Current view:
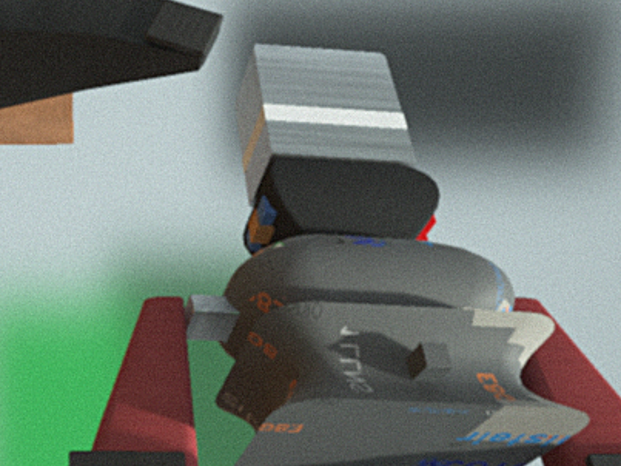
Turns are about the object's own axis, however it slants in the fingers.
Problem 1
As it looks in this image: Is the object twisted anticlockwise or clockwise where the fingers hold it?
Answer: clockwise
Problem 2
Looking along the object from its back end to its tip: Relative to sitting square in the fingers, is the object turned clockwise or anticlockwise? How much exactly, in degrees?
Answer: 5° clockwise
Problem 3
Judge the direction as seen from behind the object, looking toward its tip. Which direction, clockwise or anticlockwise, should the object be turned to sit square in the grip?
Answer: anticlockwise
